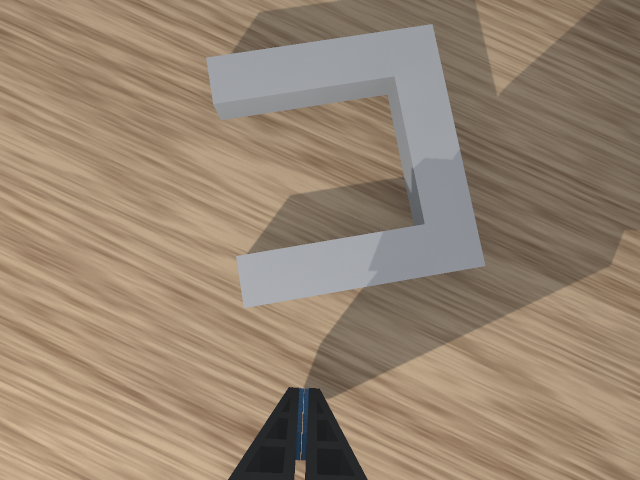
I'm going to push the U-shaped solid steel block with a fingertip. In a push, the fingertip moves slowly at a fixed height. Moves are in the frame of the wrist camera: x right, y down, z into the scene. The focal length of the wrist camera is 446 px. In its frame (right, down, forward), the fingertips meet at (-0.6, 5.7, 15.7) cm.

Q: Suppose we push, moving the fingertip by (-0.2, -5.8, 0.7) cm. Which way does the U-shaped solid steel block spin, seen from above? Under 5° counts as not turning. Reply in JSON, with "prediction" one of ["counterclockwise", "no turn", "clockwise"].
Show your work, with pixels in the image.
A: The push goes from (303, 401) to (298, 238).
In the image, it goes mostly up.
The center of mass is at (362, 162).
The push's line passes left of the center of mass.
Pushing up, left of the center of mass, turns it clockwise.
Answer: {"prediction": "clockwise"}

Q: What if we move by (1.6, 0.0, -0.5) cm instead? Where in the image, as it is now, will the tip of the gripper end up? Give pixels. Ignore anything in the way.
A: (349, 406)

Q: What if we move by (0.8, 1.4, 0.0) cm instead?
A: (326, 440)
